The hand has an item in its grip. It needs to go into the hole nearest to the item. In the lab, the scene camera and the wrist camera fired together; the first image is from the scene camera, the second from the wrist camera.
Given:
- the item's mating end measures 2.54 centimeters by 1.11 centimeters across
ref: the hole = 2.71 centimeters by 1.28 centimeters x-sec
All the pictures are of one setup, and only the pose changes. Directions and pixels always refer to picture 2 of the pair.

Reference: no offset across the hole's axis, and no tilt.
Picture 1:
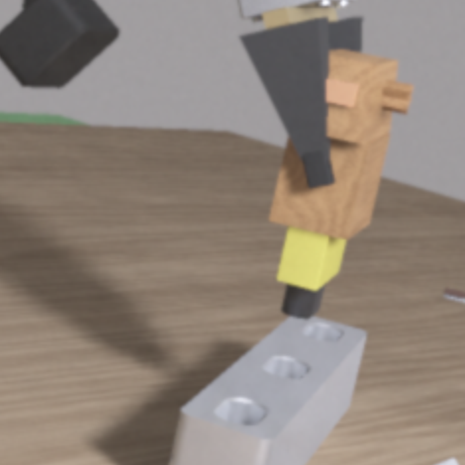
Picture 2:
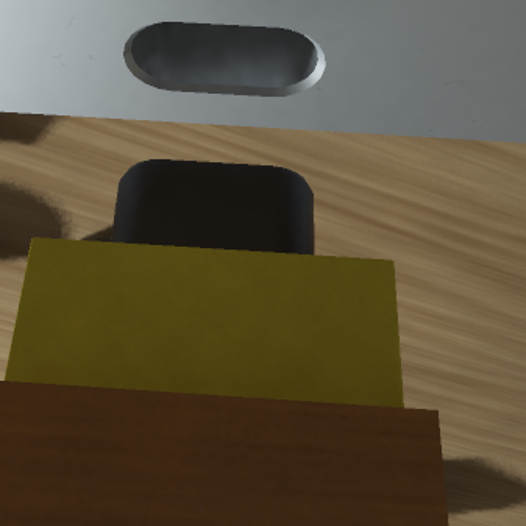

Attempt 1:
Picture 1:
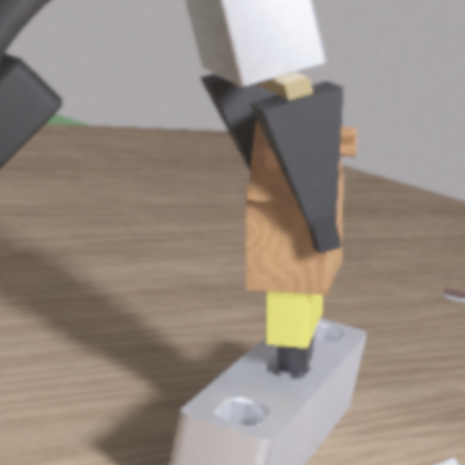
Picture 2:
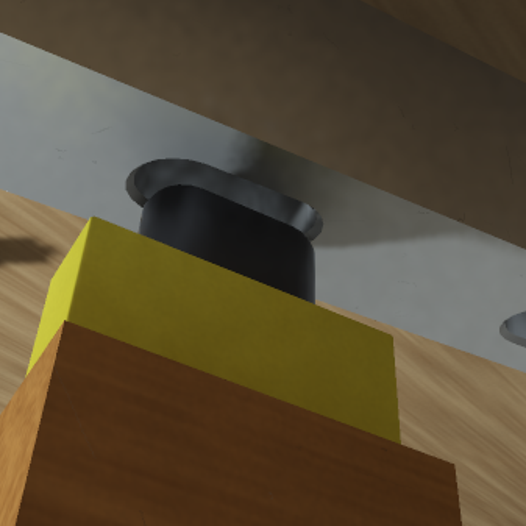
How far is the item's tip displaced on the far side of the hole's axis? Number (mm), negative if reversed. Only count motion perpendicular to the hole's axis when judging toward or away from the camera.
2.8

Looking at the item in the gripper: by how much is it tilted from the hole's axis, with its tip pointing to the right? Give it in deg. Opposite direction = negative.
0.9

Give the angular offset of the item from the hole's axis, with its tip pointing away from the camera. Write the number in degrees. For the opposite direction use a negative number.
12.5
